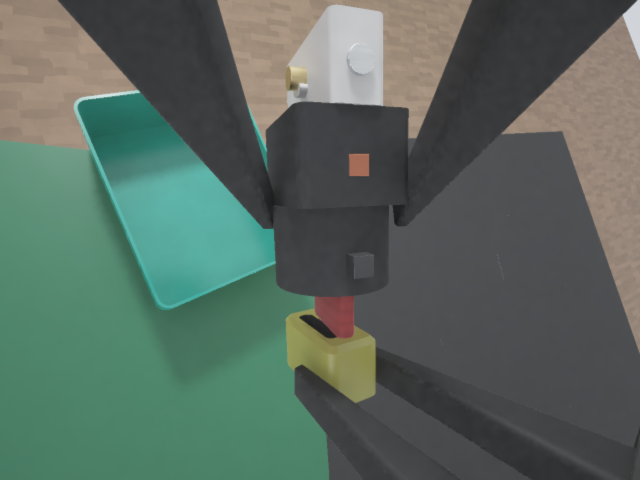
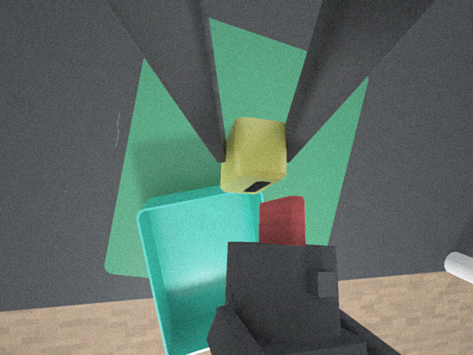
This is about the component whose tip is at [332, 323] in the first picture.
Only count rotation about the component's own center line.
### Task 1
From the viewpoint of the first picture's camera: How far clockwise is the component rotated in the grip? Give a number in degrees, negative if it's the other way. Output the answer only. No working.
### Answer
-19

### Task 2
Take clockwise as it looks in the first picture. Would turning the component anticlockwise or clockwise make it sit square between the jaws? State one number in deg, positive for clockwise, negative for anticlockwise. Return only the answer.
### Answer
19
